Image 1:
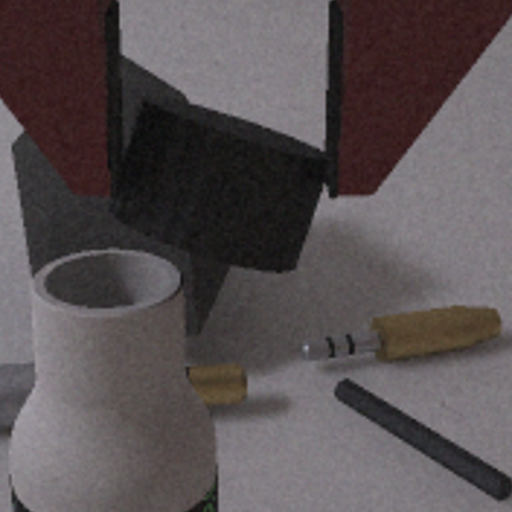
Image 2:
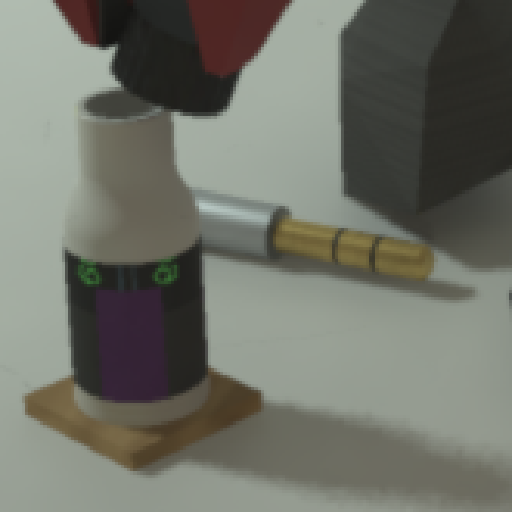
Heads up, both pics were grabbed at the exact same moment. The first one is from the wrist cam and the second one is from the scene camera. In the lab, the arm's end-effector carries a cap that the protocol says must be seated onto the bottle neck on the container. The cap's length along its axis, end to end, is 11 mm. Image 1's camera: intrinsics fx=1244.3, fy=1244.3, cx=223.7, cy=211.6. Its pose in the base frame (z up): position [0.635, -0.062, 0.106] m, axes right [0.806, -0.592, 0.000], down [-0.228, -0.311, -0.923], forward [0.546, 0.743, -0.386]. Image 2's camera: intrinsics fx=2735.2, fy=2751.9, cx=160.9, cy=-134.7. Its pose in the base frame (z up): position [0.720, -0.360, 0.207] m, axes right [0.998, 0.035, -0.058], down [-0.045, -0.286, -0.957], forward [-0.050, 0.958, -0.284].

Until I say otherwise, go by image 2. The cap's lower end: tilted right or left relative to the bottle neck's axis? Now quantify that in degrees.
22.0° left

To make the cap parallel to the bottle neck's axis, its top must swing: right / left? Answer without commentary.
Left

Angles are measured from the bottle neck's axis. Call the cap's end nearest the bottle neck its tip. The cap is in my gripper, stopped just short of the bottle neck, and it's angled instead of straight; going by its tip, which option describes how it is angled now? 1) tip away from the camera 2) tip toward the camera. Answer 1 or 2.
1

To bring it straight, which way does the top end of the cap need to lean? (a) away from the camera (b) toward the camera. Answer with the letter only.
a

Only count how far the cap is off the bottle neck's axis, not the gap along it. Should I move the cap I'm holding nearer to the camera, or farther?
I should move it farther.

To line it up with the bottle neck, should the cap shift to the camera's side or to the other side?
the other side
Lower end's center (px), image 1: (201,236)
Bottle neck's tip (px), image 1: (107,279)
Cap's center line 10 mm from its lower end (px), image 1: (234,138)
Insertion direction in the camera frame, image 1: [0.00, 0.92, 0.39]
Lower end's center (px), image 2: (168,86)
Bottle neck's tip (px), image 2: (123,103)
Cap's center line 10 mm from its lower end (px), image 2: (190,27)
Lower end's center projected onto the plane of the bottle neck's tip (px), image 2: (170,114)
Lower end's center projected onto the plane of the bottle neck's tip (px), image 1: (202,279)

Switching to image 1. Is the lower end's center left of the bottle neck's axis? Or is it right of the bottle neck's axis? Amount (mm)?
9 mm right

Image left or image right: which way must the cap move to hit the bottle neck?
Image left
